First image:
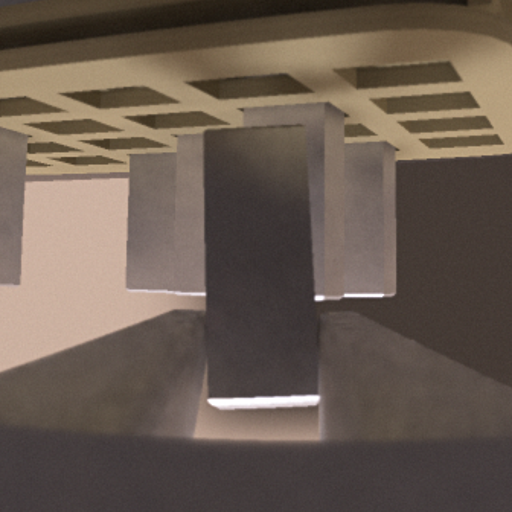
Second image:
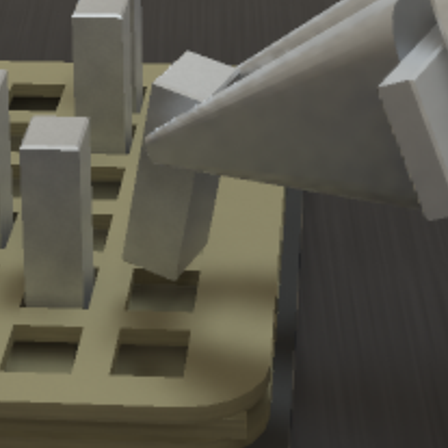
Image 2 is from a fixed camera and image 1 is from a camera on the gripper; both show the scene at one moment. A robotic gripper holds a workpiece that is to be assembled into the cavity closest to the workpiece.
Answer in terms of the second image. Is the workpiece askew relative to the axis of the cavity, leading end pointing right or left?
Left
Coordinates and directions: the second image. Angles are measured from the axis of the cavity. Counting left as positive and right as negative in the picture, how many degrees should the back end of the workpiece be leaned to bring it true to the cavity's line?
9°
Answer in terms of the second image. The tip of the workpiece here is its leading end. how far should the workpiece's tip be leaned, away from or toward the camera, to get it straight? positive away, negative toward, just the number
-8°
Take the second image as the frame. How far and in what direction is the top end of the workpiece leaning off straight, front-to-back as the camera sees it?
8° toward the camera
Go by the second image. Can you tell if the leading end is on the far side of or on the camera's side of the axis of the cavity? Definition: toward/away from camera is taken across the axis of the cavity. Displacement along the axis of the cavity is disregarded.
Camera's side
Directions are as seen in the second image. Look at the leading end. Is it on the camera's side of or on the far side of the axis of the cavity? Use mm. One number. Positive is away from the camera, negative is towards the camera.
-1
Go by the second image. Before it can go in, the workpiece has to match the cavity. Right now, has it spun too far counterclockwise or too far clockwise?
clockwise
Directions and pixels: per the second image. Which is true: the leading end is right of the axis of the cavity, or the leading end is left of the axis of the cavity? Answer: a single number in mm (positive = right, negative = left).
0
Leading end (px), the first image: [256, 139]
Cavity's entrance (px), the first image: [250, 87]
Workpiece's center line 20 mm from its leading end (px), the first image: [260, 272]
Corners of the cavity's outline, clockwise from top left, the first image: [182, 81], [286, 72], [315, 92], [219, 100]
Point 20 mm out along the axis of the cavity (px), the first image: [248, 220]
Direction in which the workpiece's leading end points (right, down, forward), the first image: [-0.04, -0.91, 0.42]
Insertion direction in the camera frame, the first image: [0.01, -0.98, 0.22]
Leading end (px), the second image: [164, 253]
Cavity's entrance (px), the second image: [162, 289]
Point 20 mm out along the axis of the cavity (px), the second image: [161, 192]
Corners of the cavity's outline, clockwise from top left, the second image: [133, 268], [200, 270], [193, 312], [124, 310]
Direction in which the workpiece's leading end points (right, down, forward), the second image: [-0.15, 0.89, 0.43]
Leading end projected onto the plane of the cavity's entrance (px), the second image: [165, 293]
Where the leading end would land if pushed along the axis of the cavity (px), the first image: [257, 85]
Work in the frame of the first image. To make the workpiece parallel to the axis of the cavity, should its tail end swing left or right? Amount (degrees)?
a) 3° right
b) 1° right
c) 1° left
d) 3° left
d
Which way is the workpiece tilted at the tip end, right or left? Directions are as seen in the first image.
Left
